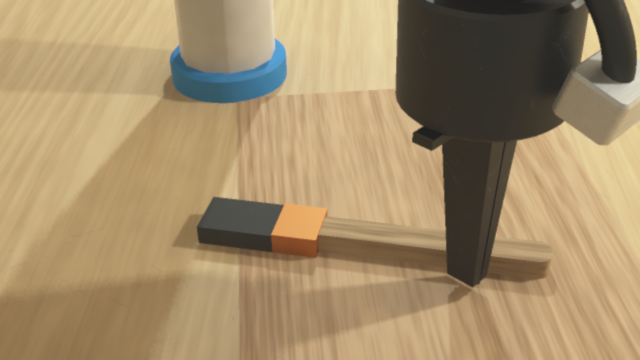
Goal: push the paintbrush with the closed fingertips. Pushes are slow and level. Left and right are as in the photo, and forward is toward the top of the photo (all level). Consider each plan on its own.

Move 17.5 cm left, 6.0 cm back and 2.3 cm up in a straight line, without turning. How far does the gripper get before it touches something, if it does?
All the way

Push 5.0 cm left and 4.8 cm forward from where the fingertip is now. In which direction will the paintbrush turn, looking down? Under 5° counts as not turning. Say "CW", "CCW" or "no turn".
CCW

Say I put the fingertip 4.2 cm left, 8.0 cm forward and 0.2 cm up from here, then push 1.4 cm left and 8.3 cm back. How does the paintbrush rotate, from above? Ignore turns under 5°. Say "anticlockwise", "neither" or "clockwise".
clockwise

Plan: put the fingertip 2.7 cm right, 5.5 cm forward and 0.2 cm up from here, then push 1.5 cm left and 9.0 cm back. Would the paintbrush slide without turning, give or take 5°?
No.

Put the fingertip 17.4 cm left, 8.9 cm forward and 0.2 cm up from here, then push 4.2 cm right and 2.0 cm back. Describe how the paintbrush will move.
It slides along with almost no turn.

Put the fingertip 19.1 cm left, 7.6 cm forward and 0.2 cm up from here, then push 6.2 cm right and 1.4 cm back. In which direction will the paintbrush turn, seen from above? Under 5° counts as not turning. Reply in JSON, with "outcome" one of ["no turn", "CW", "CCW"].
{"outcome": "no turn"}

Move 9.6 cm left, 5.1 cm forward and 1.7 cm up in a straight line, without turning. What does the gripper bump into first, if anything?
The paintbrush

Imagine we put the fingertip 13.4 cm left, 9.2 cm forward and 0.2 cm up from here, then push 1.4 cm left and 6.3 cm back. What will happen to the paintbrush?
It slides, and turns counterclockwise by about 25° (seen from above).

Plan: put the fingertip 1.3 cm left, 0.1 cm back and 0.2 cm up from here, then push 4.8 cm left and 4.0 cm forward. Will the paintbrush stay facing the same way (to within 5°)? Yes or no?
No

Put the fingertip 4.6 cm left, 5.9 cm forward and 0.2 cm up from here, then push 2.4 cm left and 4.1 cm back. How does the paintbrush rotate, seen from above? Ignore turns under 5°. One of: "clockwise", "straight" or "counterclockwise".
clockwise

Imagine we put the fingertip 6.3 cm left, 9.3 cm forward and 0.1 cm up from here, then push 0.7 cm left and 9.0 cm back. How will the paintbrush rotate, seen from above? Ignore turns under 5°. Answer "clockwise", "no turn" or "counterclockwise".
counterclockwise

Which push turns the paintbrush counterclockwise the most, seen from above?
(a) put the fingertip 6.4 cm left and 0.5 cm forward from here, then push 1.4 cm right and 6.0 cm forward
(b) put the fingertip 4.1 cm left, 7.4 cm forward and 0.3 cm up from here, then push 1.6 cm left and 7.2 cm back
(a)

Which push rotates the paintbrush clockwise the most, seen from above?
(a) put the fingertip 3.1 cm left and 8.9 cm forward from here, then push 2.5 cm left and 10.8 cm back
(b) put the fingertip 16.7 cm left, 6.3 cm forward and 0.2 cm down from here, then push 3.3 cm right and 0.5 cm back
(a)

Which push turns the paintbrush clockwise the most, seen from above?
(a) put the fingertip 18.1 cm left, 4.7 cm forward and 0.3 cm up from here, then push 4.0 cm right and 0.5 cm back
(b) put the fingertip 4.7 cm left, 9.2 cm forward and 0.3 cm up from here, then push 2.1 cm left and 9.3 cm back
(b)
